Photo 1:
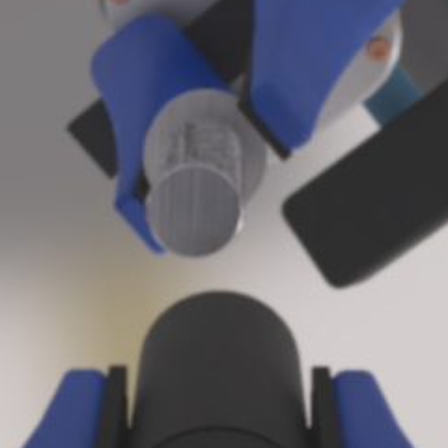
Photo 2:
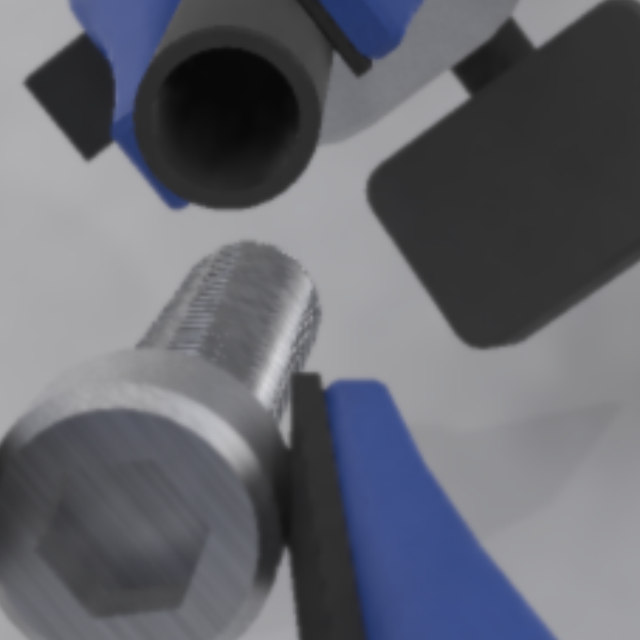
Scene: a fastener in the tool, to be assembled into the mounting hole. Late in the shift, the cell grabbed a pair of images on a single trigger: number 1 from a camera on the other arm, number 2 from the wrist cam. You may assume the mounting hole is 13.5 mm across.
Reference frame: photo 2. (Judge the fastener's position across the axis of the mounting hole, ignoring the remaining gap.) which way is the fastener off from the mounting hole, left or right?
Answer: right

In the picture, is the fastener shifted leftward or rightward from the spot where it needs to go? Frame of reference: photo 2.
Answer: It's shifted rightward.

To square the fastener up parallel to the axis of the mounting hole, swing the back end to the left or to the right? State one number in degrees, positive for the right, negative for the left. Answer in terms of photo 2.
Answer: +4

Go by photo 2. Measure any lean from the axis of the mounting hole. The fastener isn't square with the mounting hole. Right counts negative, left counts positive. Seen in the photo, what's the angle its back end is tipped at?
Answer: 4°

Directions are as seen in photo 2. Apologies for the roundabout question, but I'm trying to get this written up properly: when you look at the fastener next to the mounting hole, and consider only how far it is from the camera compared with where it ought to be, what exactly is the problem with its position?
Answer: It's too far from the camera

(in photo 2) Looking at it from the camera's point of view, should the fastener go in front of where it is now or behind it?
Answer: front

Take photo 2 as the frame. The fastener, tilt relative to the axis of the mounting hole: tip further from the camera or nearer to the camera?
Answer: further

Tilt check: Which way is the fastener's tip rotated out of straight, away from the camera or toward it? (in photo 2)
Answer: The tip is rotated 4° away from the camera.

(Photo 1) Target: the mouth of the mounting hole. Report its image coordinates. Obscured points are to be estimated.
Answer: (219, 365)

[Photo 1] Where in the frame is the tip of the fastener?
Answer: (194, 212)

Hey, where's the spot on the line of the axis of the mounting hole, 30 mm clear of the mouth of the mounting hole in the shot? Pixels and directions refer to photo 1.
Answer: (220, 282)

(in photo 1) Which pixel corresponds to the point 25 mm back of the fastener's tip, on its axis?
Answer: (200, 182)

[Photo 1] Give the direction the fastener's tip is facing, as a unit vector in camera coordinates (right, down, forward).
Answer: [-0.02, 0.26, -0.96]

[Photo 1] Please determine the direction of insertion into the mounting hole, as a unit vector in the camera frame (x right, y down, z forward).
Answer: [-0.01, 0.36, -0.93]

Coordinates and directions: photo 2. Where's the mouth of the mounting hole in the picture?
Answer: (226, 120)

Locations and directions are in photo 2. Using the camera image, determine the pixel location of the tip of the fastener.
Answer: (250, 308)

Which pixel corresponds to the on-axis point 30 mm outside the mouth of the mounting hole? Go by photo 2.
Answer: (197, 207)

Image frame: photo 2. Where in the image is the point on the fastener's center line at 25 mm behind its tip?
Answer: (209, 382)

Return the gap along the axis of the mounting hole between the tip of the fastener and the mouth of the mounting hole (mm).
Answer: 25

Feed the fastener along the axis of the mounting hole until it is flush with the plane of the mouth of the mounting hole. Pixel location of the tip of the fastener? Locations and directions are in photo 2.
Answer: (268, 227)

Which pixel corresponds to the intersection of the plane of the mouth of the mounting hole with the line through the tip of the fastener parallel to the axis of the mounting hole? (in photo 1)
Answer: (190, 273)

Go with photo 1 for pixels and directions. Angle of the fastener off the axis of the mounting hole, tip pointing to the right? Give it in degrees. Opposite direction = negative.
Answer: -1
